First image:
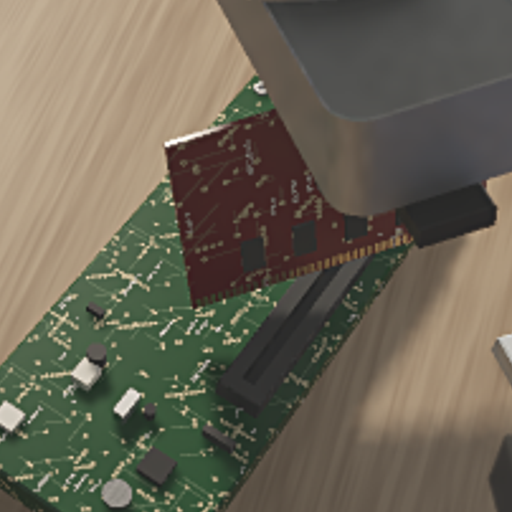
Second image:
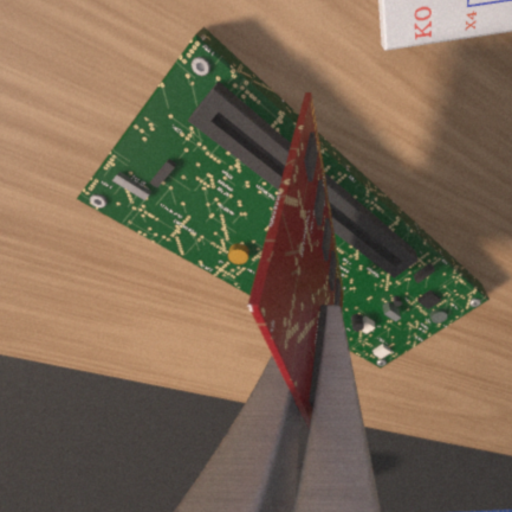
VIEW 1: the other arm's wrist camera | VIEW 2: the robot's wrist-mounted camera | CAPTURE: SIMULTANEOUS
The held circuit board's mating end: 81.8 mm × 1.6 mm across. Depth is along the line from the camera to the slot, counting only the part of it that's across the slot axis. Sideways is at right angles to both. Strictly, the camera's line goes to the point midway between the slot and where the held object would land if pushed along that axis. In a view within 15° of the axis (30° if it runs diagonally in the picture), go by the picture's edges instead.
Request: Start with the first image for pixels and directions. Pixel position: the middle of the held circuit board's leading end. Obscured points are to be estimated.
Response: (336, 262)

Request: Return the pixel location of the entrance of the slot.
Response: (328, 273)

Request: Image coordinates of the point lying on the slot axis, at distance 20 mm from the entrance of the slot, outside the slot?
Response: (341, 232)

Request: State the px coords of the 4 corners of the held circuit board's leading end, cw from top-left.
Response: (198, 303), (473, 217), (476, 222), (200, 307)

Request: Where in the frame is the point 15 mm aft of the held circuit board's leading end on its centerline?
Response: (335, 226)

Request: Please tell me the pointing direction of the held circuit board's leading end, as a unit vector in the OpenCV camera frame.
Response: [0.20, 0.63, 0.75]

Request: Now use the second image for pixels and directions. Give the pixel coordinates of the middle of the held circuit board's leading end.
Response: (329, 214)

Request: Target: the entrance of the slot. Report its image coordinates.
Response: (322, 202)

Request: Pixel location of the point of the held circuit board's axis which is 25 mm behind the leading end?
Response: (321, 275)

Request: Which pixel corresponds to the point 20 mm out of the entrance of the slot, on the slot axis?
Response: (324, 238)

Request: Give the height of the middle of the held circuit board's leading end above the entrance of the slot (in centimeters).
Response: 0.8

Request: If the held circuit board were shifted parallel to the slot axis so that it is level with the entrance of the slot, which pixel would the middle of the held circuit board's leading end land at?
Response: (328, 201)

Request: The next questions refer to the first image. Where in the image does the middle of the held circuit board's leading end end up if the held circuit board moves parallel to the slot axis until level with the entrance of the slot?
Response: (331, 279)

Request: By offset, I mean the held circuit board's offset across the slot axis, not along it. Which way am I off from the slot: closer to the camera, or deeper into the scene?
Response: Closer to the camera.

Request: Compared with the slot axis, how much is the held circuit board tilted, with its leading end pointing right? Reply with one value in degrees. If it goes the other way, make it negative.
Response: 12

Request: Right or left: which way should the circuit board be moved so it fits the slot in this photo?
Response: left

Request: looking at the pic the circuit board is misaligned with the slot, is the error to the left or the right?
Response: to the right

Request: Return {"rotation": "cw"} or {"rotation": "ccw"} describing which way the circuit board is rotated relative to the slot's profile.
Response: {"rotation": "cw"}

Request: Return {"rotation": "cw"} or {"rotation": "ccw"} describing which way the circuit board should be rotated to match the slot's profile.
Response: {"rotation": "ccw"}

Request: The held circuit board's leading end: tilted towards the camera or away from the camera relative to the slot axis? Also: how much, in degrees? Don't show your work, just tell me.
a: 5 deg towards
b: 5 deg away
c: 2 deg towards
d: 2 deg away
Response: c

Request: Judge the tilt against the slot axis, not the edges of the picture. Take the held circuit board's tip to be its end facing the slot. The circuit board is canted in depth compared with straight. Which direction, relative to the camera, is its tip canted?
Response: Toward the camera

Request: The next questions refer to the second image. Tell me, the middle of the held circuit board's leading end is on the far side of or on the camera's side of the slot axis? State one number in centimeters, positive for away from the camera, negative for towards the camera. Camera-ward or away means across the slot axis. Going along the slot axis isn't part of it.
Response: 0.0

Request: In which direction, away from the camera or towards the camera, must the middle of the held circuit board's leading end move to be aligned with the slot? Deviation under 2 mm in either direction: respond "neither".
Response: neither
